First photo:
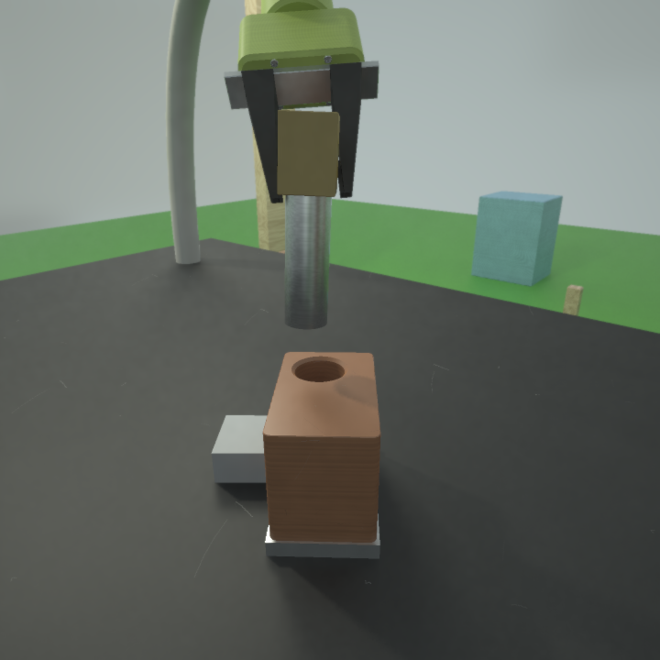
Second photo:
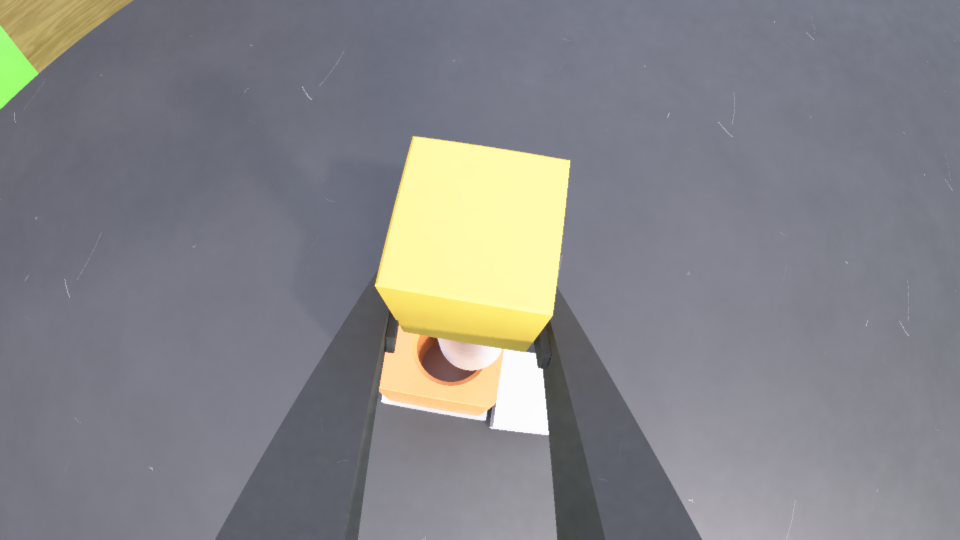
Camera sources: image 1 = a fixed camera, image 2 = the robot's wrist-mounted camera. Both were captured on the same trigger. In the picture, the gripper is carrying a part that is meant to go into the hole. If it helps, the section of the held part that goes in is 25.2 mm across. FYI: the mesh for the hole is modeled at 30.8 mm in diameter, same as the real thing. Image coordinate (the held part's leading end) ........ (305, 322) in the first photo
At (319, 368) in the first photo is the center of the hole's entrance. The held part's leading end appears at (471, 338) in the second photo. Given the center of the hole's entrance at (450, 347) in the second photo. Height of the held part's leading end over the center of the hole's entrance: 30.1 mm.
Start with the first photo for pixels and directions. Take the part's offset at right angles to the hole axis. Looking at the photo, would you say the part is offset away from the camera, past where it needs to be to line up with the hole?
Yes
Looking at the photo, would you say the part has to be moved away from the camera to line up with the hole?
No
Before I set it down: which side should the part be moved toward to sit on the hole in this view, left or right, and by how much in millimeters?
Right, 7.7 millimeters
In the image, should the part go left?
No
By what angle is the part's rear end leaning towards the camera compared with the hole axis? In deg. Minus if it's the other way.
-2
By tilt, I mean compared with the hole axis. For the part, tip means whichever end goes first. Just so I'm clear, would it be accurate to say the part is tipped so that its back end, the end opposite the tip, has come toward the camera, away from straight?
No
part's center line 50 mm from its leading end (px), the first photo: (307, 237)
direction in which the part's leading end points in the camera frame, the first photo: [-0.04, 0.94, 0.34]
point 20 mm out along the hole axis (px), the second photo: (451, 338)
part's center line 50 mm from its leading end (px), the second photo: (473, 307)
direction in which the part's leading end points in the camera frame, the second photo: [-0.03, 0.31, 0.95]
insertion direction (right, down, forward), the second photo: [-0.07, 0.35, 0.94]
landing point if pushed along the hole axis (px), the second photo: (467, 352)
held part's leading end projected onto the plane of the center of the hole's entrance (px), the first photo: (307, 367)
